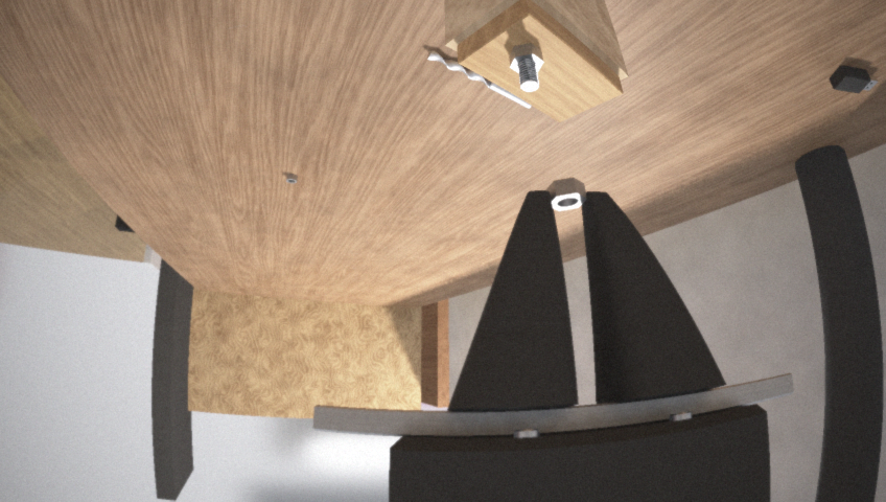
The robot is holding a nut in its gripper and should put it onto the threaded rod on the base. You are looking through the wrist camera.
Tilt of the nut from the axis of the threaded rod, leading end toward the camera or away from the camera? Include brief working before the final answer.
Leading end at (564, 185)
10 mm back along its center line: (570, 218)
If it were straight, that would be at (568, 220)
The difference has a component of 0.7 px toward the camera
At about 1.15 px/mm, that's 0.7 / 1.15 = 0.6 mm
Its back end leans asin(0.6 / 10) = 3° that way, so its leading end points away from the camera
Answer: away
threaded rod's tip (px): (529, 86)
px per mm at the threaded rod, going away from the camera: 1.9
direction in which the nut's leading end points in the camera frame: [-0.05, -0.94, 0.34]
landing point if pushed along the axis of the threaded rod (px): (550, 86)
